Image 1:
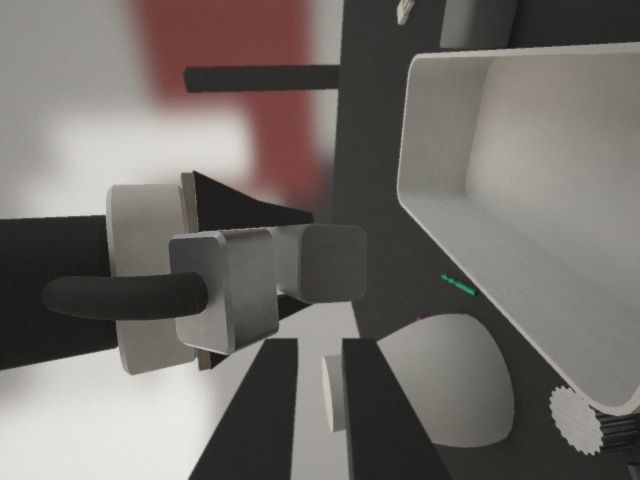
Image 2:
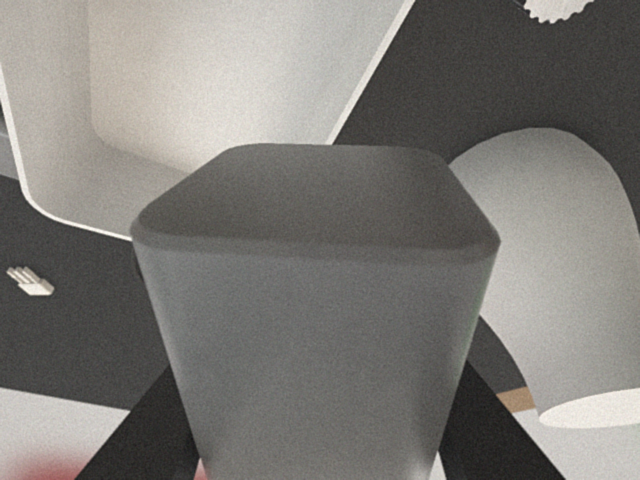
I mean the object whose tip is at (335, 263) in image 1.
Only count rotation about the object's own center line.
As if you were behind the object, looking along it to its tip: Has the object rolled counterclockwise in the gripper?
yes

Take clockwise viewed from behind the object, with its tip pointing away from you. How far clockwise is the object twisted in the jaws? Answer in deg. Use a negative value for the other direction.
-6.3

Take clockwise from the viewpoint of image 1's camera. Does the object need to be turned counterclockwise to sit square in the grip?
yes

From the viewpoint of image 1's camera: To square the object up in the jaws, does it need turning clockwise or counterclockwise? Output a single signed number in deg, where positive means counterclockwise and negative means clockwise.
6.3
